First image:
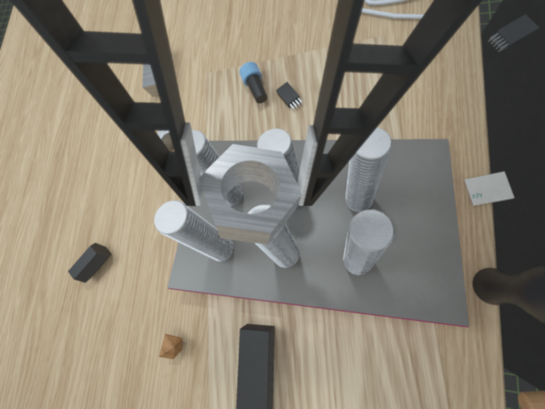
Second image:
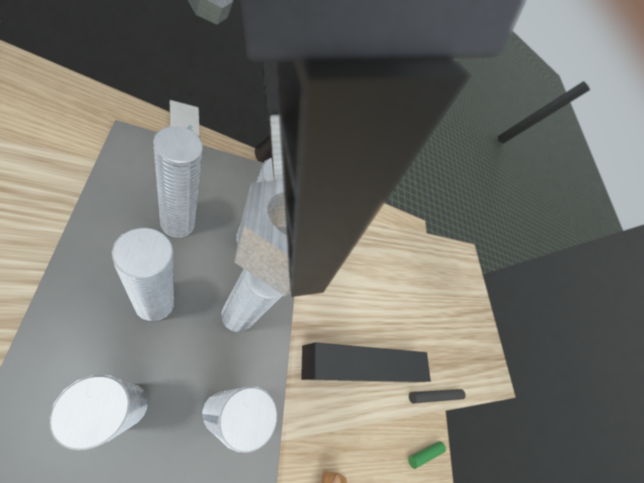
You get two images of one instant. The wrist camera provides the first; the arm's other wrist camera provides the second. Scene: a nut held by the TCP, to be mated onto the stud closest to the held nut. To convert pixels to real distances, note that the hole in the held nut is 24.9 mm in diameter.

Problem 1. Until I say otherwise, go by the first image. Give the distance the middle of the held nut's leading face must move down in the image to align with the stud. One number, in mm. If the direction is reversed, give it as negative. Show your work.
Leading end at (250, 203), stud at (262, 222)
Gap along the axis ≈ 29.2 mm
Pushed straight on, it lands at (263, 222)
Its miss has a component of 0.1 px up in the image
Scale that way ≈ 1.62 px/mm
Offset = 0.1 / 1.62 = 0.1 mm
Final answer: 0.1
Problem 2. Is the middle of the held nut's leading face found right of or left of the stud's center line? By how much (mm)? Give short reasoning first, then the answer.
Leading end at (250, 203), stud at (262, 222)
Gap along the axis ≈ 29.2 mm
Pushed straight on, it lands at (263, 222)
Its miss has a component of 1.6 px right
Scale that way ≈ 1.66 px/mm
Offset = 1.6 / 1.66 = 1.0 mm
Final answer: 1.0 mm right
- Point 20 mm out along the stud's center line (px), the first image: (253, 210)
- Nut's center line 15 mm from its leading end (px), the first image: (250, 191)
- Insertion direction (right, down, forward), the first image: [0.20, 0.37, 0.91]
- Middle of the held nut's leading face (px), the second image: (285, 249)
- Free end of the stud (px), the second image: (268, 274)
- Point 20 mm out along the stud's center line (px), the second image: (279, 259)
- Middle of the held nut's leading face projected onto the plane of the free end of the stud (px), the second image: (268, 272)
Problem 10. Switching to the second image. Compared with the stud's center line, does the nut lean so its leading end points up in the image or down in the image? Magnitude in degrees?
16 degrees down
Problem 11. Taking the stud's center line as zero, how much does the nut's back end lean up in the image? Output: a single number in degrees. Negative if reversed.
16
